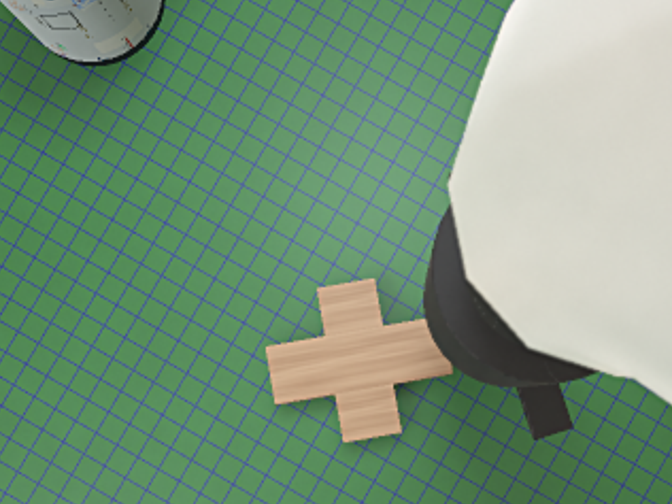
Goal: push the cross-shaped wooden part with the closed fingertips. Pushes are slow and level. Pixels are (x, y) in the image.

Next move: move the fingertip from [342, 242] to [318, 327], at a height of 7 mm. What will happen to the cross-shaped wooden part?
It slides, and turns counterclockwise by about 25° (seen from above).
